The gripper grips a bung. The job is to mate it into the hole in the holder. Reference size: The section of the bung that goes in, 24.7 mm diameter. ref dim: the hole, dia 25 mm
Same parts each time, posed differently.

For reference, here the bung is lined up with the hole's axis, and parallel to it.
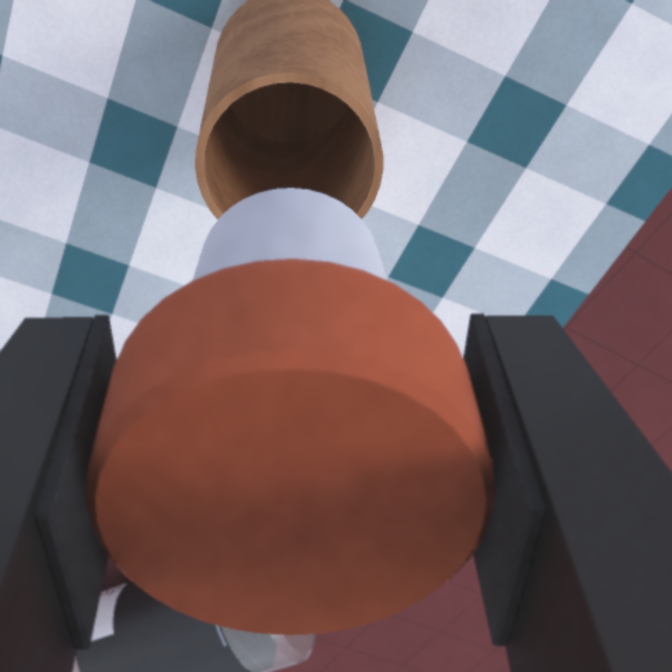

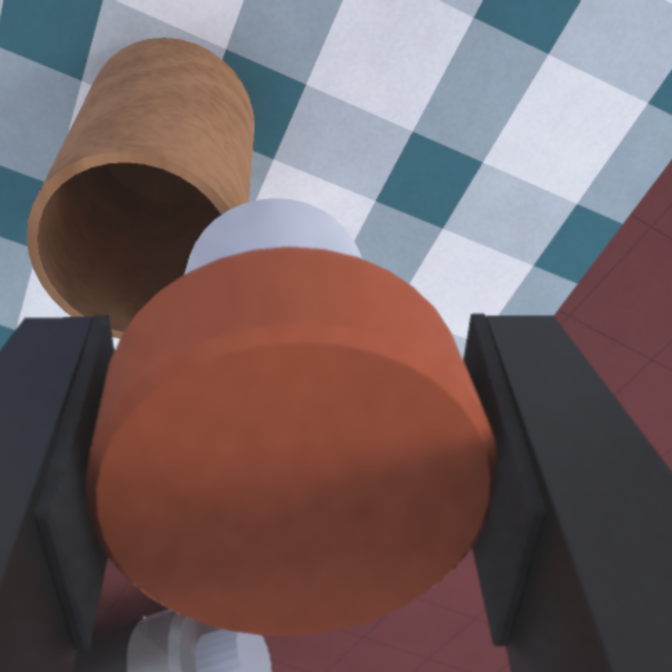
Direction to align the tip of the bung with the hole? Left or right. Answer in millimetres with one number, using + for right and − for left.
-17
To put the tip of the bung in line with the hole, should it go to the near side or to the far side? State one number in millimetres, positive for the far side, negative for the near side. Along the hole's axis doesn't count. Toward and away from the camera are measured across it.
4
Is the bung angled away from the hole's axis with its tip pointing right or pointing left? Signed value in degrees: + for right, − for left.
-2.2
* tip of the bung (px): (275, 283)
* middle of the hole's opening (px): (136, 255)
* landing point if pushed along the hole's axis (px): (275, 252)

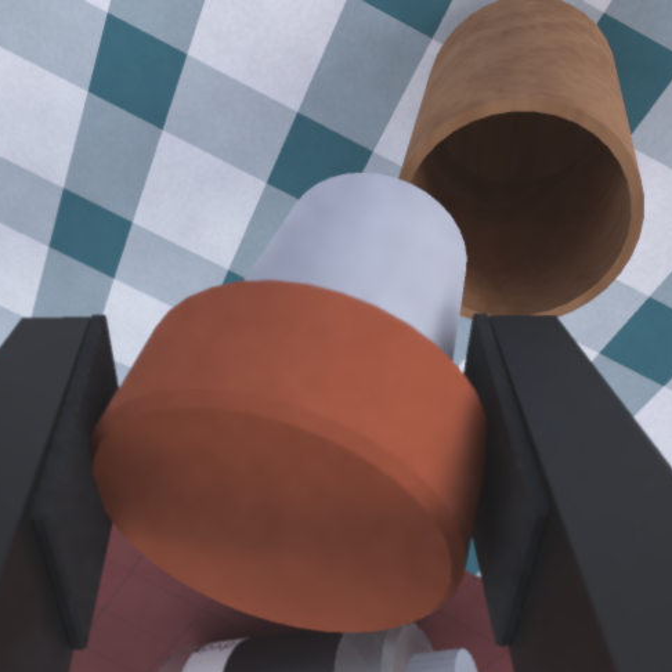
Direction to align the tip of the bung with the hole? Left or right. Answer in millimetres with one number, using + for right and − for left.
15
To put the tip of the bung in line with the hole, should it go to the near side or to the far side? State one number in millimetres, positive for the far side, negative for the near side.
-5
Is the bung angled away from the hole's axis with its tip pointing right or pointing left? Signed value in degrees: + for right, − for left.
4.2
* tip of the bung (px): (373, 254)
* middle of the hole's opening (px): (513, 222)
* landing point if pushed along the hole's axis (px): (376, 244)

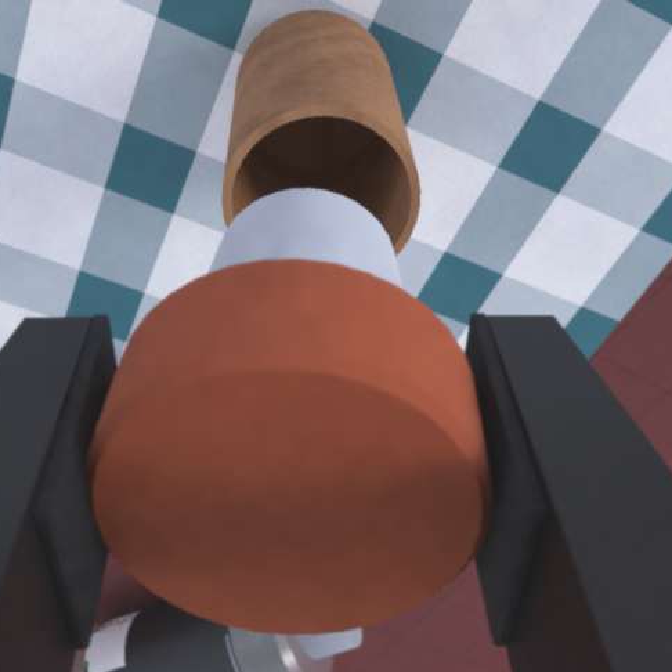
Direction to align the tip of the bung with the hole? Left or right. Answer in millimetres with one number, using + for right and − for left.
2
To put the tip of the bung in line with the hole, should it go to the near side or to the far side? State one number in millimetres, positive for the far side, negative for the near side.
1
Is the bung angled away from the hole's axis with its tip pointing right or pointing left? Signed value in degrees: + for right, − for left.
3.4
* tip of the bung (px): (306, 271)
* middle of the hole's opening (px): (321, 204)
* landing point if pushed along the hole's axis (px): (303, 198)

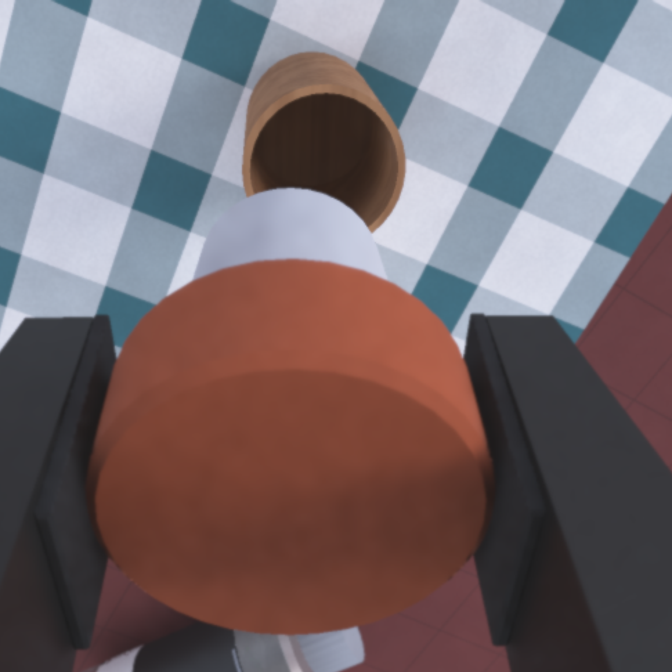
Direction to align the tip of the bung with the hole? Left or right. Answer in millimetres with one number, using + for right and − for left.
7
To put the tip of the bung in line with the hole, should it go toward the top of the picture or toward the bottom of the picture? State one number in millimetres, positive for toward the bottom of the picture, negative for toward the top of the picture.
-1
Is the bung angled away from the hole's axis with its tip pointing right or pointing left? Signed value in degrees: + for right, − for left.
1.6
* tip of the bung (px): (289, 271)
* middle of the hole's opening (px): (324, 171)
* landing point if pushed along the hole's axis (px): (282, 176)

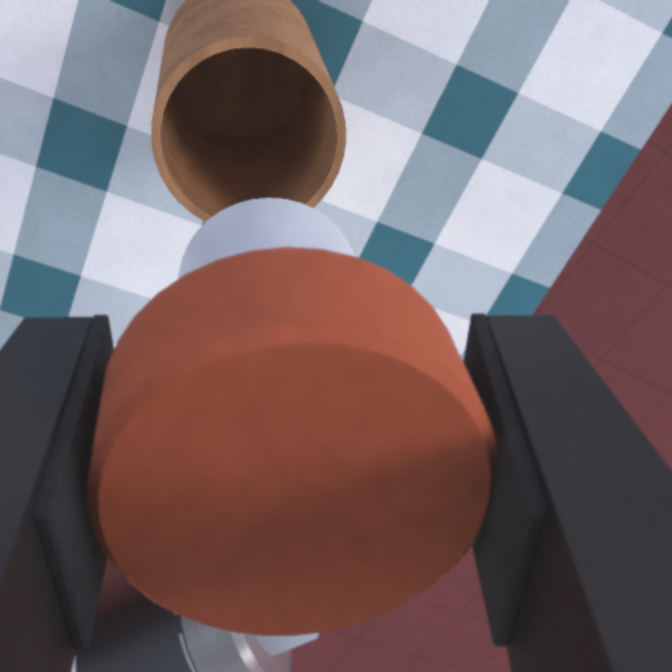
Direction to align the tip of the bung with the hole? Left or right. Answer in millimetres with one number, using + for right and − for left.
0
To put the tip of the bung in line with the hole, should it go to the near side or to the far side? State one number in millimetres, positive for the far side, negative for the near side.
-8
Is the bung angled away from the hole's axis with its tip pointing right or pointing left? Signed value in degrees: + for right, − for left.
0.0
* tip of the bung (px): (268, 282)
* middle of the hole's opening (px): (249, 141)
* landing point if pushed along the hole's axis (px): (257, 196)

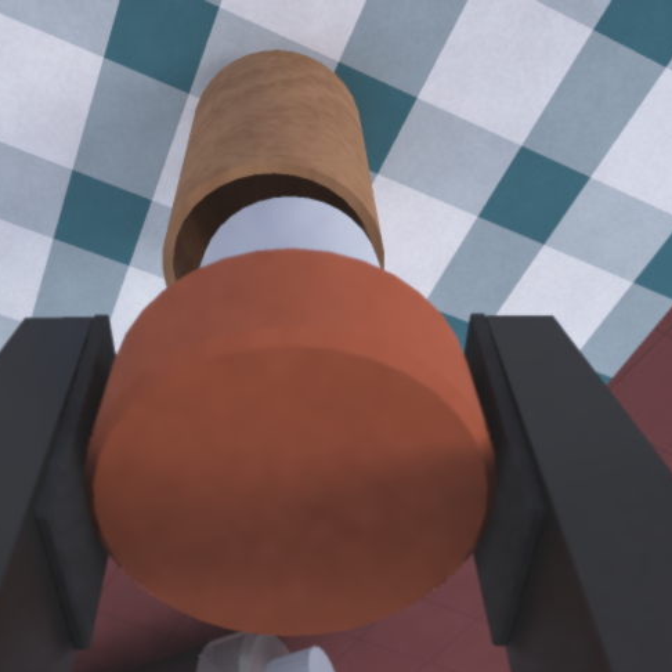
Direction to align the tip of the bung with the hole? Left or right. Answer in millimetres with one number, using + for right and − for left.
-2
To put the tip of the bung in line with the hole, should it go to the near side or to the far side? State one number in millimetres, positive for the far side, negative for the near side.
0
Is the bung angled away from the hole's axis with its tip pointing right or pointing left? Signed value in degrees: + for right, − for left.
0.1
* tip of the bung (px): (290, 281)
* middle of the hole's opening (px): (273, 269)
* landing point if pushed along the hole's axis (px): (290, 269)

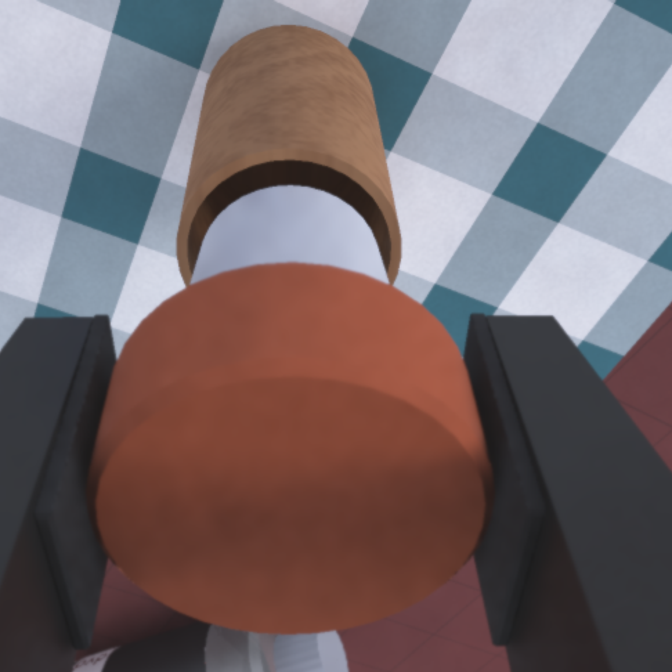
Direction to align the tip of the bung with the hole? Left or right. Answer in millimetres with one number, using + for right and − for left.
0
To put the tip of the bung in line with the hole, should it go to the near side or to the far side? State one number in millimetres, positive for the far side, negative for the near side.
0
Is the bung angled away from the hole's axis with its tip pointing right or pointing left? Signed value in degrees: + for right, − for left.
0.0
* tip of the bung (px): (289, 268)
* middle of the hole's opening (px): (289, 256)
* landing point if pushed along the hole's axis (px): (289, 256)
